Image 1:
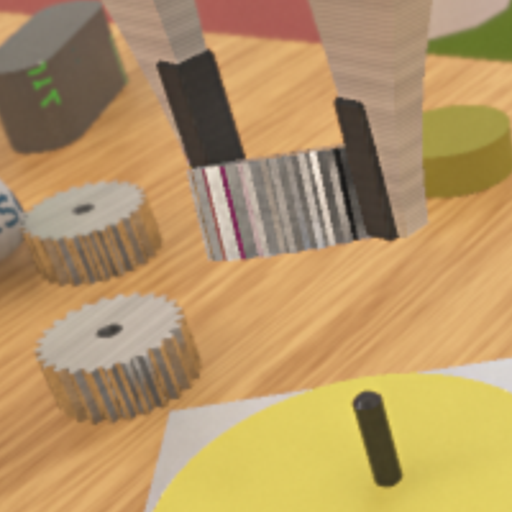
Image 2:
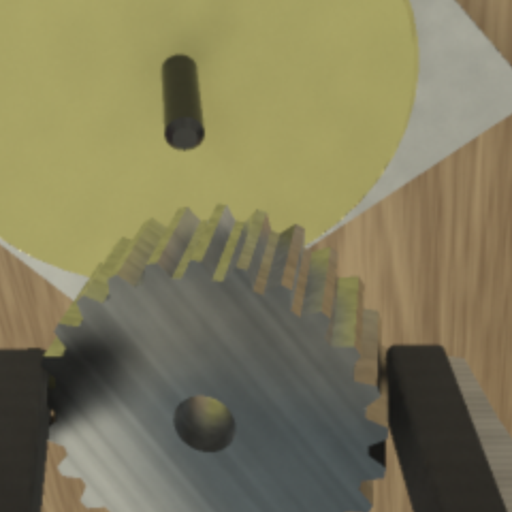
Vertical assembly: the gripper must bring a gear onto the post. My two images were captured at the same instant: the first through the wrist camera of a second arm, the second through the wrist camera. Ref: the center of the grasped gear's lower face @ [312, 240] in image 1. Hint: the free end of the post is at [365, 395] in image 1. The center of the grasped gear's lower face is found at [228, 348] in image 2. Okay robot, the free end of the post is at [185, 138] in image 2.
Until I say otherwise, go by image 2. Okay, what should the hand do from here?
Tilt the gear's tail end 13° right and 17° away from the camera, pivoting on its leading end. Move the gear 2.4 mm left and 4.2 mm towards the camera. Then slide it straight on.

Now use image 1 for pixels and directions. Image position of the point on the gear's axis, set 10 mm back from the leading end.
[297, 173]

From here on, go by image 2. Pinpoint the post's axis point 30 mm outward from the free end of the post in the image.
[199, 304]

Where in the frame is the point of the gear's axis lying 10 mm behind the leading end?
[210, 405]

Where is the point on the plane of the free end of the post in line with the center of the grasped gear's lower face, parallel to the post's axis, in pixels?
[206, 163]

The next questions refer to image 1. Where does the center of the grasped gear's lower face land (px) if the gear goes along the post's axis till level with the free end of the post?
[361, 412]

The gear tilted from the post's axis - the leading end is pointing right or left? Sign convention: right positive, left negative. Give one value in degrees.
-3

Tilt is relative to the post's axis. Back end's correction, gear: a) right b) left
b
